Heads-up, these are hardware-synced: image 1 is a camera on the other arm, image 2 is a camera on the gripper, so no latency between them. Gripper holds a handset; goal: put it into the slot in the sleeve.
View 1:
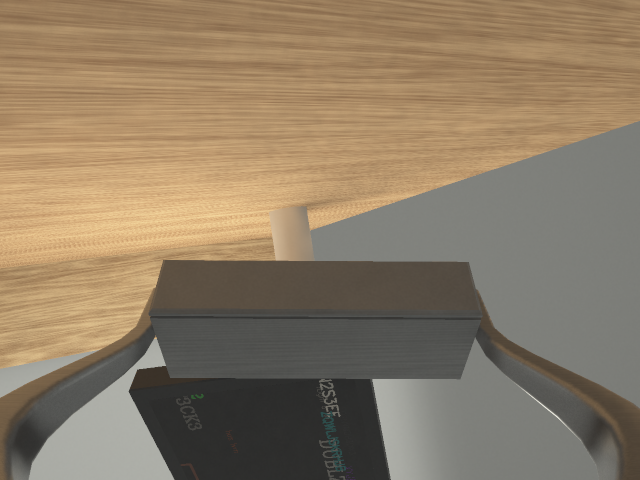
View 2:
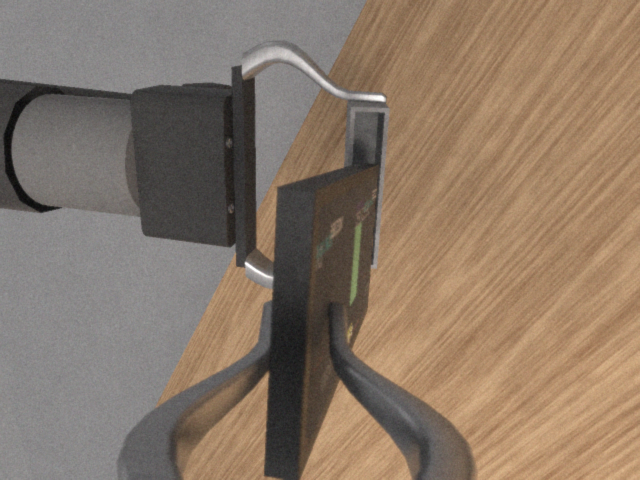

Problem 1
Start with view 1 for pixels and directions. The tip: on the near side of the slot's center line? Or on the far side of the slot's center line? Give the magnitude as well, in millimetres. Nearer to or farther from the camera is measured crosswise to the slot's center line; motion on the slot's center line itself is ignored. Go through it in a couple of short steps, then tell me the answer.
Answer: View 1: tip at (246, 364), slot at (315, 351)
View 2: tip at (364, 238), slot at (364, 192)
Let g be the gap along the axis, d the offset away from view 1's camera, and s the offset to the right in view 1
s ≈ -20.1 mm
In view 1 it looks 3.9 mm out along the axis: 0.56 g - 0.82 d - 0.09 s = 3.9
In view 2 it looks -6.3 mm across the axis (right is positive): 0.9 d + 0.43 s = -6.3
Solving: g = 7.5 mm, d = 2.6 mm
So: 2.6 mm to the far side

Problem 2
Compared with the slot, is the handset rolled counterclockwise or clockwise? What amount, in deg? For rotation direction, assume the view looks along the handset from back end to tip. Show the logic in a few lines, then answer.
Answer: Across its tip, its midline runs from (133, 379) to (364, 349)
Matched to the slot, that would run from (134, 378) to (364, 350)
So it's rolled about 1° clockwise
So: 1° clockwise

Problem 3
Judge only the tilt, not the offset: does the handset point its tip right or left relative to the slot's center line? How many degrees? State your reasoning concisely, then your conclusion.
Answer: Tip at (246, 364)
50 mm back along its center line: (283, 470)
If it were straight, that would be at (258, 442)
The difference has a component of 23.6 px right
At about 2.9 px/mm, that's 23.6 / 2.9 = 8.1 mm
Its back end leans asin(8.1 / 50) = 9° that way, so its tip points left
So: 9° left

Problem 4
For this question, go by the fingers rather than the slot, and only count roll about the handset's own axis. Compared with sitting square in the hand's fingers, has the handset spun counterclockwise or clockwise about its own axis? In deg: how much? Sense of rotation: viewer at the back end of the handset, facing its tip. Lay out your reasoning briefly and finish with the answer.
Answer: Across its tip, its midline runs from (133, 379) to (364, 349)
Square in the fingers, that would run from (134, 377) to (364, 351)
So it's rolled about 1° clockwise
So: 1° clockwise

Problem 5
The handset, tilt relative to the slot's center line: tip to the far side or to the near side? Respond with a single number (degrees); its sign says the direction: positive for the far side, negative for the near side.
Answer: 14
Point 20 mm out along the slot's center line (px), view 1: (315, 388)
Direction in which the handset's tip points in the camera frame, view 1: [-0.18, -0.84, -0.52]
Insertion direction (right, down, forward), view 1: [0.01, -0.71, -0.70]
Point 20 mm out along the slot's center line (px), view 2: (368, 205)
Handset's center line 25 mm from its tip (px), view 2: (356, 248)
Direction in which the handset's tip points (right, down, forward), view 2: [0.20, -0.17, 0.96]
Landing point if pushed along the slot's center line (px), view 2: (362, 232)
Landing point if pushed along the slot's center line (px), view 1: (244, 350)
